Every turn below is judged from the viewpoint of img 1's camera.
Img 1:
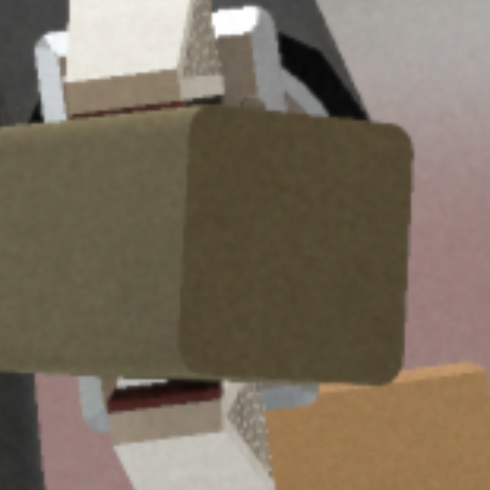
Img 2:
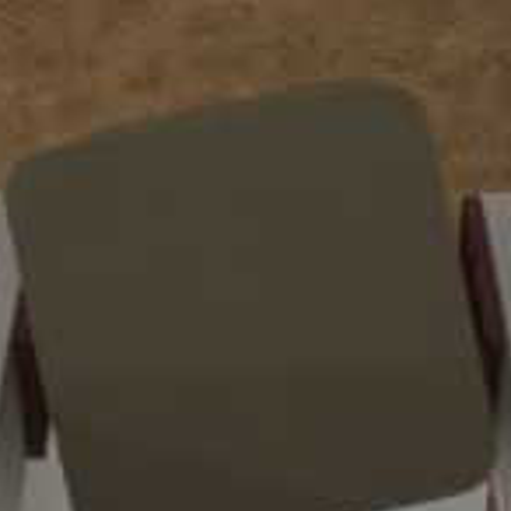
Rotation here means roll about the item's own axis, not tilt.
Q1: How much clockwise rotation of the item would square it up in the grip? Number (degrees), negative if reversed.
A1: -12
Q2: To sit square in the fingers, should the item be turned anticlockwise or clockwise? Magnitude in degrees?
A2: Anticlockwise, 12°
